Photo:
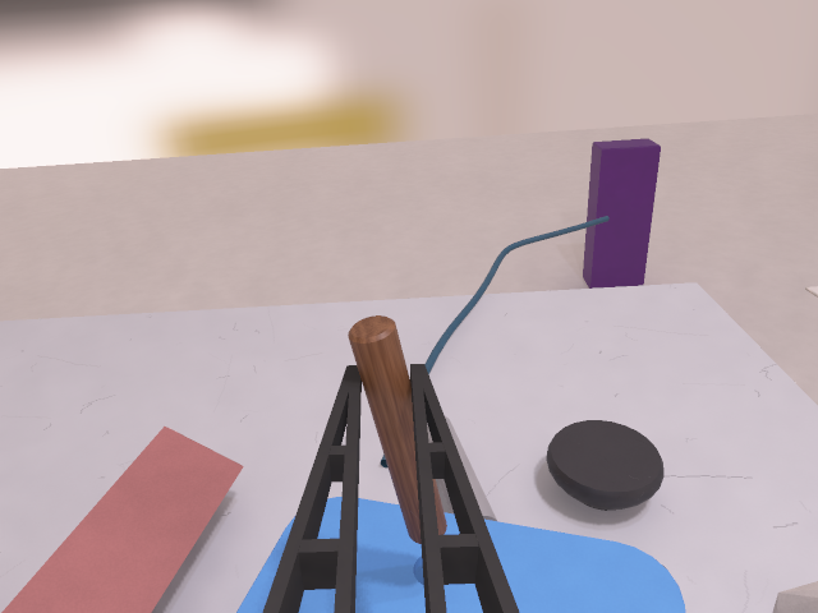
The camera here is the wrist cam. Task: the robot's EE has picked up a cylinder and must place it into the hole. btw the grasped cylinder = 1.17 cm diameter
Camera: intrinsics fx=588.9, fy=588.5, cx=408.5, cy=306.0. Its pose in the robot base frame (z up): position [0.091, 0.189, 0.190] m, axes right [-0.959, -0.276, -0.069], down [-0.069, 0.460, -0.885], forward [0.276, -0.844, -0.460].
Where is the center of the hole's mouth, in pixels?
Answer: (433,569)

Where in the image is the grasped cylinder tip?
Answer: (427,529)

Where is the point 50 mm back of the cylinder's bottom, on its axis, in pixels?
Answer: (390,395)

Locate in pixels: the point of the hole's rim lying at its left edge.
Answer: (413,570)

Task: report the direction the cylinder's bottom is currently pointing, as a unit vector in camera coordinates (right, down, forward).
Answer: [0.21, 0.86, 0.47]

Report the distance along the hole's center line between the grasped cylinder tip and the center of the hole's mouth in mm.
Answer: 20.8 mm

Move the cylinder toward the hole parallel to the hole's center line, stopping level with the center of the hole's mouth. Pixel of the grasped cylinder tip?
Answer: (431,577)

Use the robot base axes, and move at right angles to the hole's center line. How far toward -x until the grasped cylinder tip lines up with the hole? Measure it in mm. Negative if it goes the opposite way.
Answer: 0.0

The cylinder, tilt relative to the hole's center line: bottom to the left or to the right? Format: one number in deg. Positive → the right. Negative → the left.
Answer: +8

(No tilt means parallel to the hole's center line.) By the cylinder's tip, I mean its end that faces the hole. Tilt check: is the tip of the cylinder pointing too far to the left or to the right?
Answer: right

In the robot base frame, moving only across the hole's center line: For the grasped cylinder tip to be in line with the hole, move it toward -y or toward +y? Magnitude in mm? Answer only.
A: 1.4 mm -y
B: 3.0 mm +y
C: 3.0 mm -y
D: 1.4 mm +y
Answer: C

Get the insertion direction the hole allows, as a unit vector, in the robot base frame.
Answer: [0.00, 0.00, -1.00]

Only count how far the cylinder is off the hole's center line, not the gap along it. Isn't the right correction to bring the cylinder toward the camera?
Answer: No

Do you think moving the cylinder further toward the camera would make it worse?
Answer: Yes
